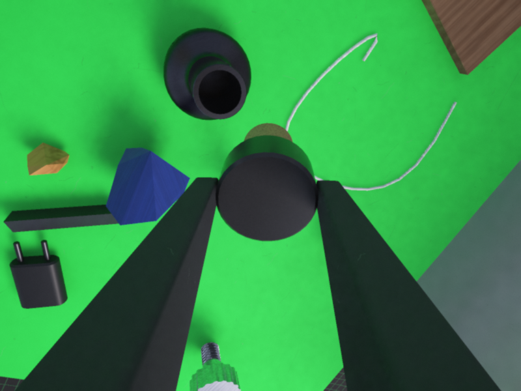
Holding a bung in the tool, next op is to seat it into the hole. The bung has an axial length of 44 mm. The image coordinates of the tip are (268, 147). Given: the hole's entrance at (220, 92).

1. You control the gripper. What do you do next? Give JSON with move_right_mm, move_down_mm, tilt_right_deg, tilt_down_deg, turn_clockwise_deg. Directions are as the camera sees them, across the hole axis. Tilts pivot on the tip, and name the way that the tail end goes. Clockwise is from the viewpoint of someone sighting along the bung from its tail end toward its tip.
{"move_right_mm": -11.8, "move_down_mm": -12.8, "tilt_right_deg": 15, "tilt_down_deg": -3, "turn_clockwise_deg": 0}
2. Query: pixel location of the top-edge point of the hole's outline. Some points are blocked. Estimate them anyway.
(219, 69)
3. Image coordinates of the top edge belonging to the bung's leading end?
(268, 122)
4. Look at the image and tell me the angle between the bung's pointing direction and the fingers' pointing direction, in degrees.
0
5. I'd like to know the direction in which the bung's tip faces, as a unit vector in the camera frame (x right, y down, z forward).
[0.03, -0.49, 0.87]
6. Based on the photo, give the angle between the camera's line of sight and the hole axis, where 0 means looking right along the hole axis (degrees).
12
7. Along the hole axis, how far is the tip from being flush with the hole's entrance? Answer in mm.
Unclear when looking along the axis: probably 42 to 62 mm. A side view would help.
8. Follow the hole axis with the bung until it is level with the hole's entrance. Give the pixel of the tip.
(242, 115)
